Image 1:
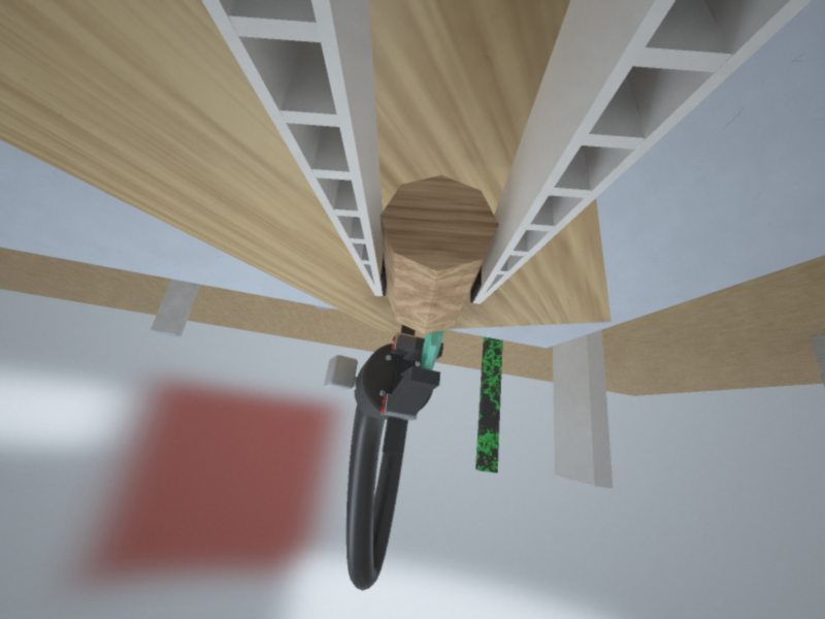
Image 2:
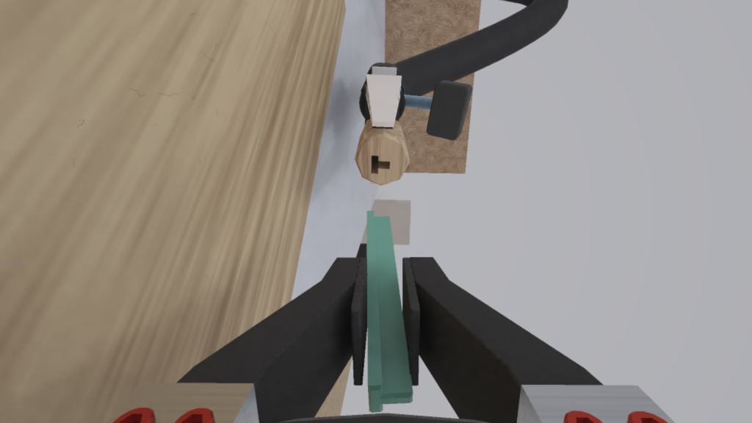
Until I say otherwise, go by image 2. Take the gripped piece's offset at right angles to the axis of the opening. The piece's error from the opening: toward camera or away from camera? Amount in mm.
Away from camera, 6 mm.
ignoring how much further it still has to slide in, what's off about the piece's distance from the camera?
it's too far
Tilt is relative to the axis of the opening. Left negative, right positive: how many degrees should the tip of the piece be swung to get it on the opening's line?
3°
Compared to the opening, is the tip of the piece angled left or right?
Left.
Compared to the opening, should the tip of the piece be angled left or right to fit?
Right.
